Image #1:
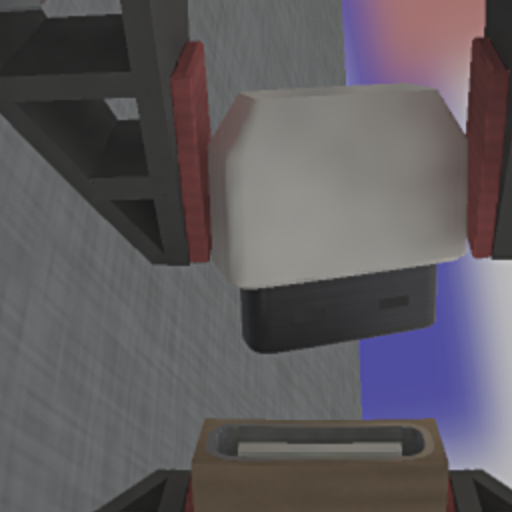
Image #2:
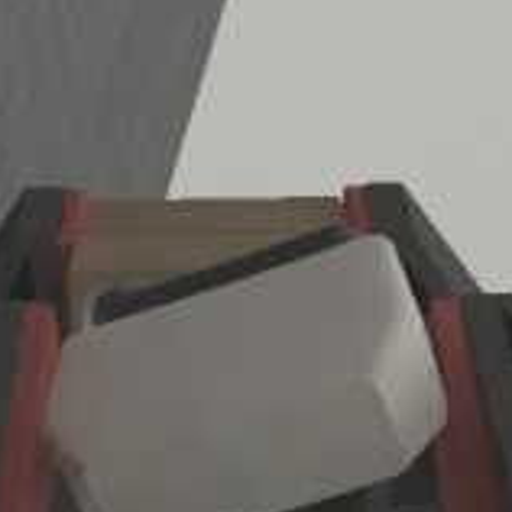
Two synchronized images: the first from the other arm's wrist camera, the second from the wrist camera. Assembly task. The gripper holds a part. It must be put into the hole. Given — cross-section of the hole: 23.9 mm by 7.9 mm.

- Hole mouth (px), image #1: (319, 441)
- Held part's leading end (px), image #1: (341, 330)
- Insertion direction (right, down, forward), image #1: [0.00, 0.99, 0.13]
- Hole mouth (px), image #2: (215, 323)
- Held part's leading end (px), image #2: (242, 294)
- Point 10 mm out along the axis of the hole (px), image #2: (215, 366)
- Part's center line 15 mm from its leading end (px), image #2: (244, 377)
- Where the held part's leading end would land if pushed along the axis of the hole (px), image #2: (240, 252)
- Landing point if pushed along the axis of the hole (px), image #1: (340, 414)
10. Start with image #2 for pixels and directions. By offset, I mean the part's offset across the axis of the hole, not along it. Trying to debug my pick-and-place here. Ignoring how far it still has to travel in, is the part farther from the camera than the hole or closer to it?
Closer
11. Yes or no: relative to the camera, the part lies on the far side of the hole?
No
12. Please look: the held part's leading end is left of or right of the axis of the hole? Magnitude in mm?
2.6 mm right
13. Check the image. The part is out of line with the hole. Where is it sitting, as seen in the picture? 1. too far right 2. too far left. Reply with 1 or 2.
1
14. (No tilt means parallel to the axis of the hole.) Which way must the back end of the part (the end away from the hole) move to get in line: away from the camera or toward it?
Toward it
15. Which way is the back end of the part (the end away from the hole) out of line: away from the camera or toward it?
Away from the camera
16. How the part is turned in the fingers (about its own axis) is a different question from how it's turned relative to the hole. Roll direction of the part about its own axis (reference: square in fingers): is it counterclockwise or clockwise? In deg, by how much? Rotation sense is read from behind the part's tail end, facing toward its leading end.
20° counterclockwise
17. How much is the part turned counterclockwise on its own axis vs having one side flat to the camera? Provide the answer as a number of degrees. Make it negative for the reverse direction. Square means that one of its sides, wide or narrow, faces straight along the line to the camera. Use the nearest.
20
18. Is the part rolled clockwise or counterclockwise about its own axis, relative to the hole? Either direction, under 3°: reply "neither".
Counterclockwise
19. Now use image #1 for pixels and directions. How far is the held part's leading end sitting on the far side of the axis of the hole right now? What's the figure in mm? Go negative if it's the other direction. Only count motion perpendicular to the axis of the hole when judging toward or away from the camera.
7.6
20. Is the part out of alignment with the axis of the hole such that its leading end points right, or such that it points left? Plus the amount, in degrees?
1° right
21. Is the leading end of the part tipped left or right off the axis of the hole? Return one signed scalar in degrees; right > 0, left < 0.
1
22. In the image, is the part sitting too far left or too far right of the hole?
Right
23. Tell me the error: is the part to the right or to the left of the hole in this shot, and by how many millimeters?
To the right, 2.4 millimeters
